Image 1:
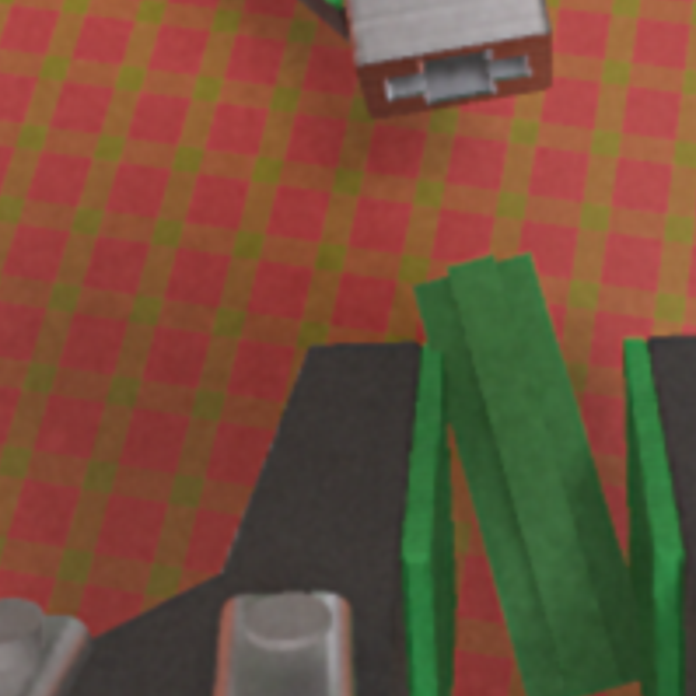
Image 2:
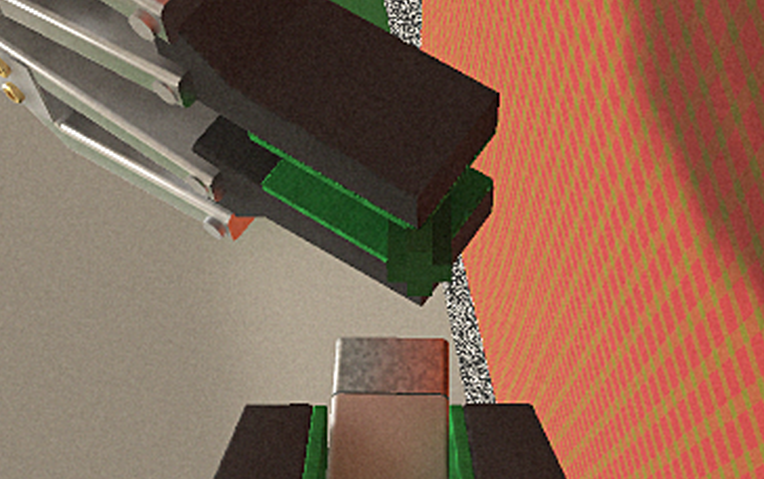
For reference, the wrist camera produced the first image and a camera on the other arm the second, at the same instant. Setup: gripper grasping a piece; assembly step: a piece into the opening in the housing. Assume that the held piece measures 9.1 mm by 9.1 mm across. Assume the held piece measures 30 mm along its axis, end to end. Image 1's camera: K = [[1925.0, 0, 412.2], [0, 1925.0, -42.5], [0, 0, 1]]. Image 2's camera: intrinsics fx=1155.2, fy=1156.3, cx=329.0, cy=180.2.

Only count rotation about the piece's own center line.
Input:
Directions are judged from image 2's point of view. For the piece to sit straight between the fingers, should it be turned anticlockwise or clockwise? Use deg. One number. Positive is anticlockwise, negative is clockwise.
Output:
0
